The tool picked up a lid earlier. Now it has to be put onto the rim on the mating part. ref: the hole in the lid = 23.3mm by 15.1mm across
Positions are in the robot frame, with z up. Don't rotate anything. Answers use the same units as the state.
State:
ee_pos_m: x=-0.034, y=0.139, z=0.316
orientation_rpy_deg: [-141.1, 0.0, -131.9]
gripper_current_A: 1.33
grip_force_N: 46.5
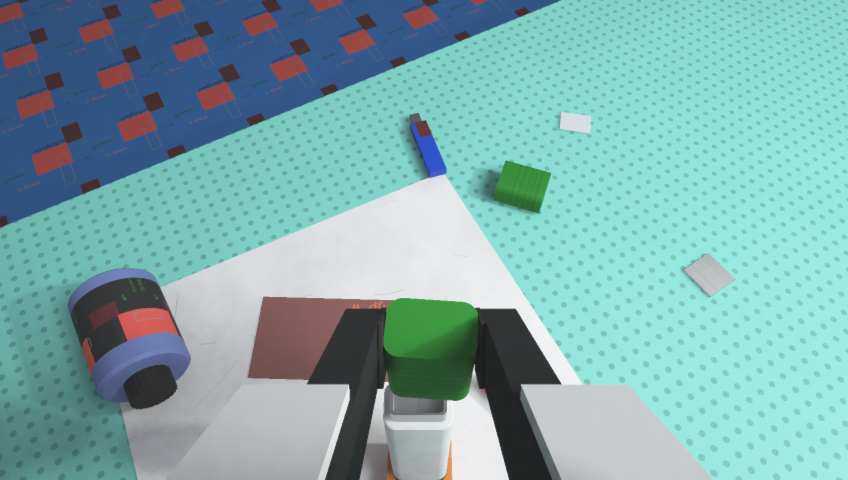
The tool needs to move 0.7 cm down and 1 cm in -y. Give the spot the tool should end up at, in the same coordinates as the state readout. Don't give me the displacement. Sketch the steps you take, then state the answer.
Now at x=-0.034, y=0.139, z=0.316
Move by x=0.000, y=-0.010, z=-0.007
x: -0.034 + 0.000 = -0.034
y: 0.139 - 0.010 = 0.129
z: 0.316 - 0.007 = 0.309
So: x=-0.034, y=0.129, z=0.309
